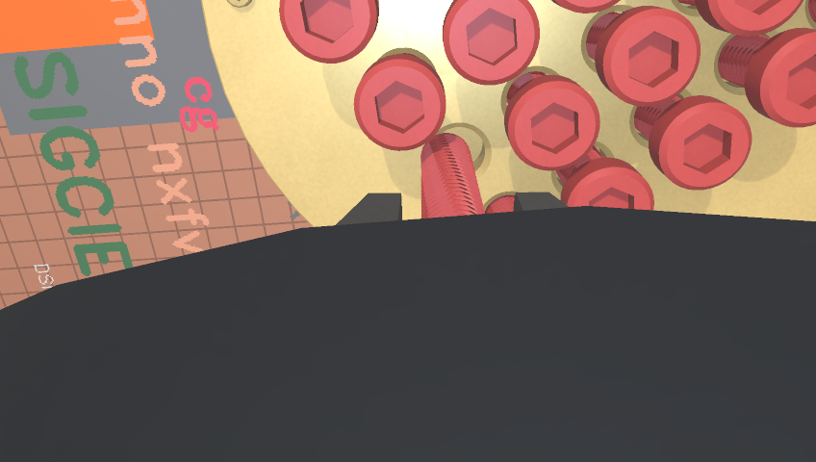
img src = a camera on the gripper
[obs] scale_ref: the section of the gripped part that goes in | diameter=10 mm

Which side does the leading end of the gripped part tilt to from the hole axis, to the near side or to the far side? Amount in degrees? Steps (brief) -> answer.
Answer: Leading end at (445, 156)
20 mm back along its center line: (450, 194)
If it were straight, that would be at (449, 191)
The difference has a component of 2.7 px to the far side
At about 5.59 px/mm, that's 2.7 / 5.59 = 0.5 mm
Its tail end leans asin(0.5 / 20) = 1° that way, so its leading end points to the near side
Answer: near side, 1 degree
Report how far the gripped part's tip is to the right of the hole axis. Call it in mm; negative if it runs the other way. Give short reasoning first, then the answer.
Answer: Leading end at (445, 156), hole at (459, 154)
Gap along the axis ≈ 6.5 mm
Pushed straight in, it lands at (445, 146)
Its miss has a component of 13.0 px left
Scale that way ≈ 4.86 px/mm
Offset = 13.0 / 4.86 = 2.7 mm
Answer: -2.7
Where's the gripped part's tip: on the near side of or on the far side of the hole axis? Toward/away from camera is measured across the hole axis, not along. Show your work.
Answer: Leading end at (445, 156), hole at (459, 154)
Gap along the axis ≈ 6.5 mm
Pushed straight in, it lands at (445, 146)
Its miss has a component of 9.6 px to the near side
Scale that way ≈ 4.67 px/mm
Offset = 9.6 / 4.67 = 2.1 mm
Answer: near side
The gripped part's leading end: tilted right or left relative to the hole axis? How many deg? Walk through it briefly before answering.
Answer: Leading end at (445, 156)
20 mm back along its center line: (450, 194)
If it were straight, that would be at (449, 191)
The difference has a component of 0.7 px right
At about 5.97 px/mm, that's 0.7 / 5.97 = 0.1 mm
Its tail end leans asin(0.1 / 20) = 0° that way
Answer: 0 degrees
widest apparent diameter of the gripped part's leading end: 49 px
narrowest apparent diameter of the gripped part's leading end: 46 px
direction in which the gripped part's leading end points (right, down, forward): [0.01, -0.43, 0.90]
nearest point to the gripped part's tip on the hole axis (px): (460, 164)
